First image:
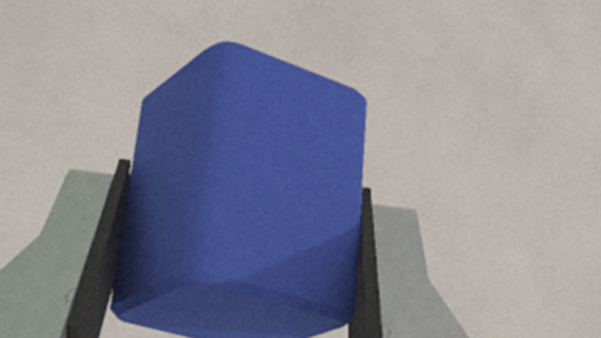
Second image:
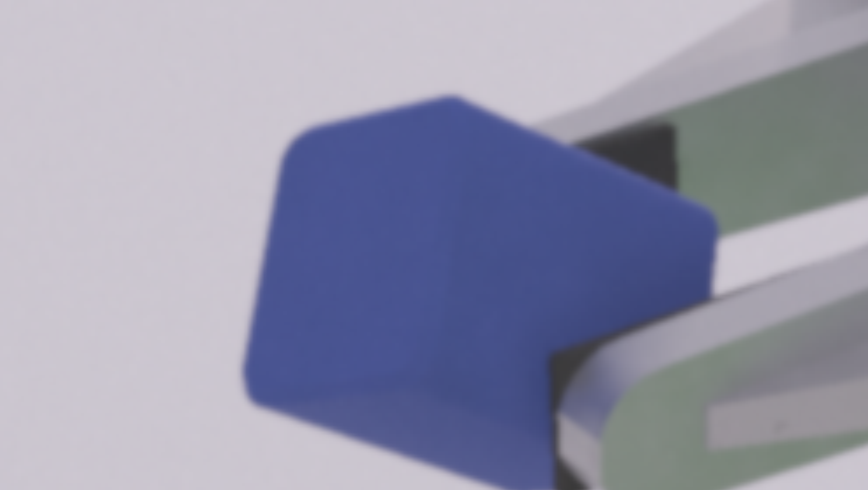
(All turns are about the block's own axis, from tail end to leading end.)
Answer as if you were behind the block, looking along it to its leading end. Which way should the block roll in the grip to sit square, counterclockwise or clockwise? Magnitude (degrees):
Counterclockwise, 28.4 degrees
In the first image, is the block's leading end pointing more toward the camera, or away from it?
Away
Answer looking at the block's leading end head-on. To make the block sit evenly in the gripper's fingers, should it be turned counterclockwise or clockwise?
Clockwise
